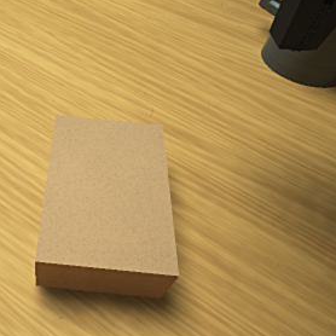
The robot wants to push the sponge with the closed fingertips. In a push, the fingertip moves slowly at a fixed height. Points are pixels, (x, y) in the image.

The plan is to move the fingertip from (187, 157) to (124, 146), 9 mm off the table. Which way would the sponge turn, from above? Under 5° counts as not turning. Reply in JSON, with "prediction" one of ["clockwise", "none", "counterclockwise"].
{"prediction": "counterclockwise"}
